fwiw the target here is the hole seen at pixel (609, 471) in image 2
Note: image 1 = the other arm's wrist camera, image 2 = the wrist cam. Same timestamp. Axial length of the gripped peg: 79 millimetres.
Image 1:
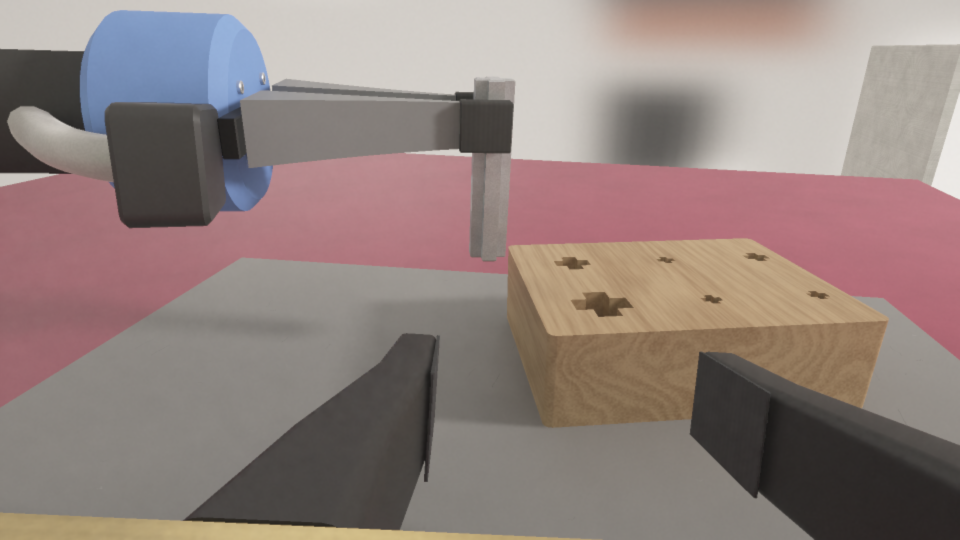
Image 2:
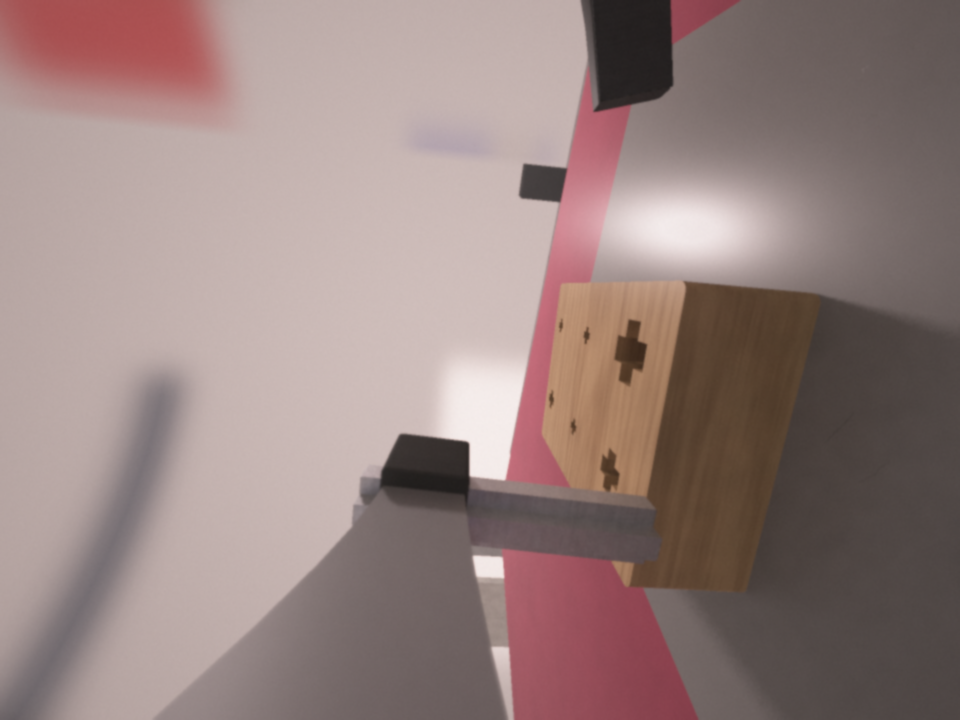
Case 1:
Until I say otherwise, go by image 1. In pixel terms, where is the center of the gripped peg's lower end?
[487, 255]
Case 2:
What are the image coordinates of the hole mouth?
[572, 263]
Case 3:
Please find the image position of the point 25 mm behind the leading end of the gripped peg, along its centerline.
[489, 203]
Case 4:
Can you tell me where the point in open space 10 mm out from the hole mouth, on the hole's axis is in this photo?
[573, 243]
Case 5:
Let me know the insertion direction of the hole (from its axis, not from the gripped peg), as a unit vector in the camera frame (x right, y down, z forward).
[0.00, 0.93, 0.37]
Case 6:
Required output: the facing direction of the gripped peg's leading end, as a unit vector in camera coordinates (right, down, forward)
[-0.04, 0.92, 0.40]
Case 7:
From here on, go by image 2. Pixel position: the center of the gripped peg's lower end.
[646, 529]
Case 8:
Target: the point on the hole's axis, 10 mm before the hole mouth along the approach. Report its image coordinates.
[584, 469]
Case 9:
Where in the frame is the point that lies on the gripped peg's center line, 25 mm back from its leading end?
[557, 519]
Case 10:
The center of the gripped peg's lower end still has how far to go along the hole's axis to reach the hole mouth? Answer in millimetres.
7.1 mm
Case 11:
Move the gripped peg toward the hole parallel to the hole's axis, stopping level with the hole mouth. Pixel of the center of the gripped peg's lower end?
[671, 531]
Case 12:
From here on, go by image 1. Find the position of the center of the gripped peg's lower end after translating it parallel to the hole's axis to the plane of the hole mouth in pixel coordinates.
[486, 269]
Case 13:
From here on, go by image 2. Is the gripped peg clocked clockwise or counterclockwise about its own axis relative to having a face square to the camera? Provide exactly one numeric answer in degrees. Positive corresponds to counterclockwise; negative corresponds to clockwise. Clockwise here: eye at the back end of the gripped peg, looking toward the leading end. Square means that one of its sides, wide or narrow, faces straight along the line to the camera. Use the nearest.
-32
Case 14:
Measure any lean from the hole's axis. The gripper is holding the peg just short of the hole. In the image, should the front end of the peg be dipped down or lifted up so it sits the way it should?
up
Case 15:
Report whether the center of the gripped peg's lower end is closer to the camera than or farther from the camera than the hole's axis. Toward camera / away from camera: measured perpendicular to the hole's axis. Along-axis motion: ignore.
Closer
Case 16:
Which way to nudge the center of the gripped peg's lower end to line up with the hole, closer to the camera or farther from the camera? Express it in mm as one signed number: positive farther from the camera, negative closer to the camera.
+39.0
